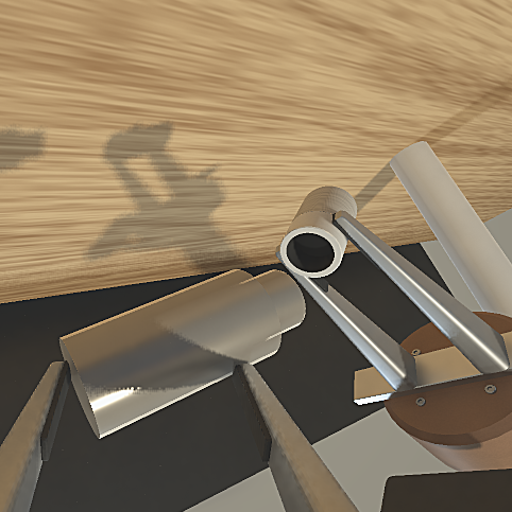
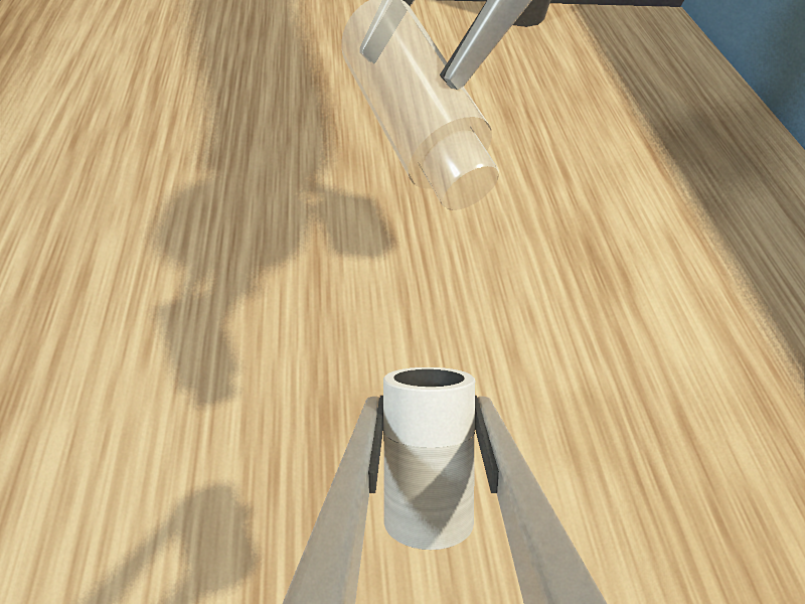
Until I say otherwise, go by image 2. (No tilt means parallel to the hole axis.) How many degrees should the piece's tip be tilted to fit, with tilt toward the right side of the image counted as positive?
-27°
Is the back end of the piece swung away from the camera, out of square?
Yes
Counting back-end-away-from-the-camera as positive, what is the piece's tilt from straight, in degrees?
23 degrees
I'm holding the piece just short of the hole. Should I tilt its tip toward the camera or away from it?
Away from the camera.
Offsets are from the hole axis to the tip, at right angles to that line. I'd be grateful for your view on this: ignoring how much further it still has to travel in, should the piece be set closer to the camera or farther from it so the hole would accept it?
closer
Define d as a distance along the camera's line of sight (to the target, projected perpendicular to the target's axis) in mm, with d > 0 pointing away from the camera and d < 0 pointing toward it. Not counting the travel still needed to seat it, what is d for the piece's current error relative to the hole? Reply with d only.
13
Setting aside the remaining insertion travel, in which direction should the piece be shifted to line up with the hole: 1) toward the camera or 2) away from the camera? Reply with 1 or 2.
1
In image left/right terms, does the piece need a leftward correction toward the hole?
Yes
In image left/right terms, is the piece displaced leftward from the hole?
No
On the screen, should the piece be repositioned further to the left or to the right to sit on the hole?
It should be repositioned further to the left.
